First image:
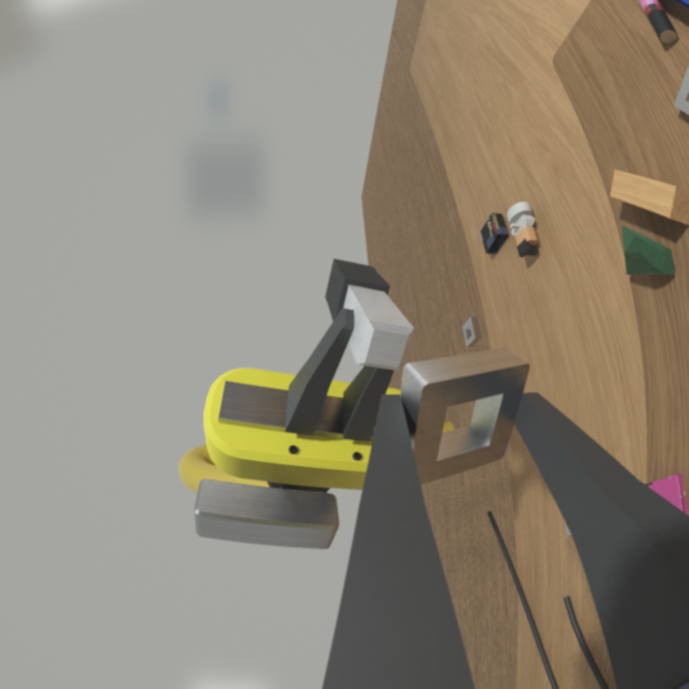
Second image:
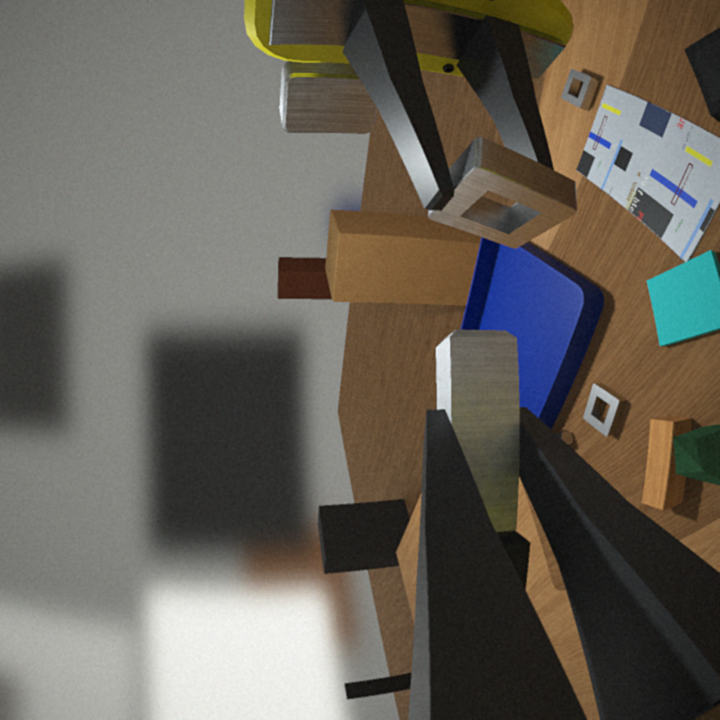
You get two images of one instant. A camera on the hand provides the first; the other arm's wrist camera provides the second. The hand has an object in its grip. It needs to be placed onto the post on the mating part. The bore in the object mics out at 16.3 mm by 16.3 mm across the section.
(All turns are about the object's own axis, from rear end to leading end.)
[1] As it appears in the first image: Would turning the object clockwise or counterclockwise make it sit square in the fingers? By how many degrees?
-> Counterclockwise, 1°
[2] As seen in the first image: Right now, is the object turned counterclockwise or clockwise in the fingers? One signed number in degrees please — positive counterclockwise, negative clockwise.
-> -1
